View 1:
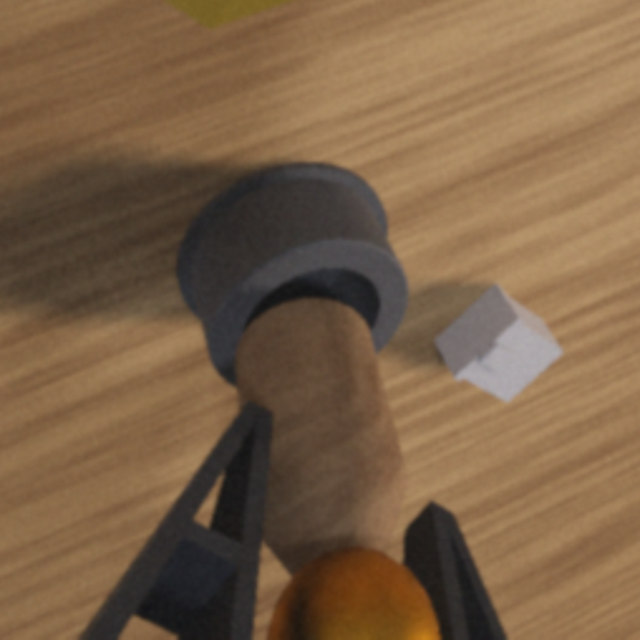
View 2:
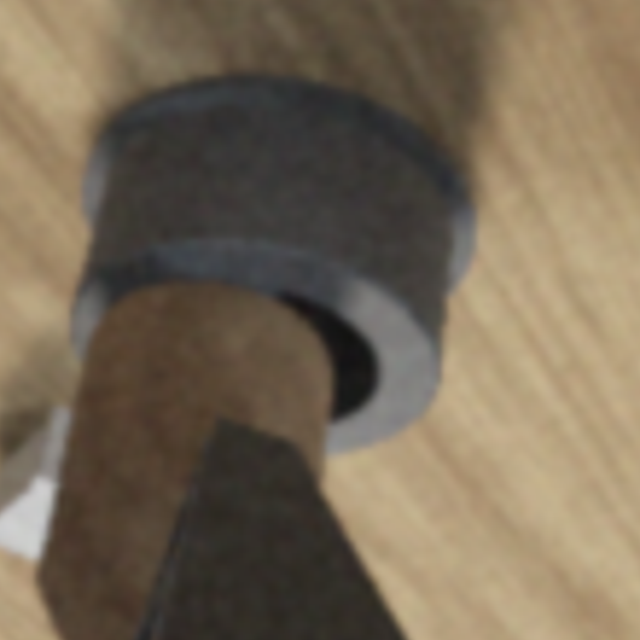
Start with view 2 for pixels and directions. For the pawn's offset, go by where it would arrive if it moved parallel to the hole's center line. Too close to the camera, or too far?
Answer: Too close.

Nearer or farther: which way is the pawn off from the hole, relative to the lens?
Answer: Nearer

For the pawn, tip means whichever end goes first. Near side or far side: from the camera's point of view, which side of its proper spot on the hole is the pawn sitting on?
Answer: Near side

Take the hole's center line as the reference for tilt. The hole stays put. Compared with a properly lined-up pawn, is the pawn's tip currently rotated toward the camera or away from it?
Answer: The tip is rotated 11° away from the camera.

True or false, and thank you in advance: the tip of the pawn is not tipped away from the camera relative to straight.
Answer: False

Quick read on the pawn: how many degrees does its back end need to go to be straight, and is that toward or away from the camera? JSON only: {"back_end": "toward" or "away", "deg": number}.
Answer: {"back_end": "away", "deg": 11}

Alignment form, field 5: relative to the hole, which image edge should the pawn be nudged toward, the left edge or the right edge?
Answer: Right edge
